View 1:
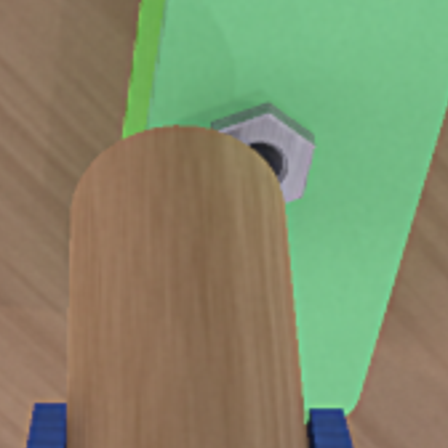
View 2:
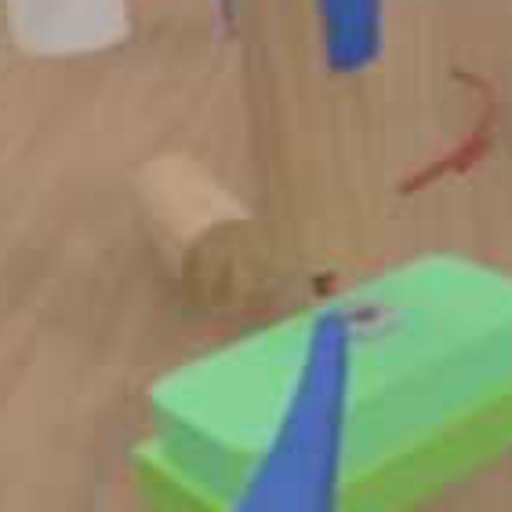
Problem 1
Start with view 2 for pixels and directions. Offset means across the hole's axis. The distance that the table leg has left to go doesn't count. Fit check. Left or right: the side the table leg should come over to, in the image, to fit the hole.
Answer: Right

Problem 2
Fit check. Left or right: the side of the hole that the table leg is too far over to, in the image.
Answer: Left

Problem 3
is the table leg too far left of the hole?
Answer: yes

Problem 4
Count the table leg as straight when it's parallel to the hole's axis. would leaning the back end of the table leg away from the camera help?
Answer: yes

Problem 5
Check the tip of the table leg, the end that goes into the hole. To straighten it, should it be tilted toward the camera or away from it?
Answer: Toward the camera

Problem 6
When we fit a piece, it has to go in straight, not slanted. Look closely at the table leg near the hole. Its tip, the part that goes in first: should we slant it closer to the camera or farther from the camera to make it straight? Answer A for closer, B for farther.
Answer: A

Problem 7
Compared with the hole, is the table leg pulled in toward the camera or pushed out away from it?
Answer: Pushed out

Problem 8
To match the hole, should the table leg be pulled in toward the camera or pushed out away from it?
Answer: Pulled in

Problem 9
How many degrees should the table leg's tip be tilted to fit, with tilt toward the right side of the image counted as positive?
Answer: 2°

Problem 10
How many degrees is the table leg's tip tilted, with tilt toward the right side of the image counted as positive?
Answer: -2°

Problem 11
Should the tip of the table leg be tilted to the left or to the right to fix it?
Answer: The tip should be tilted to the right.
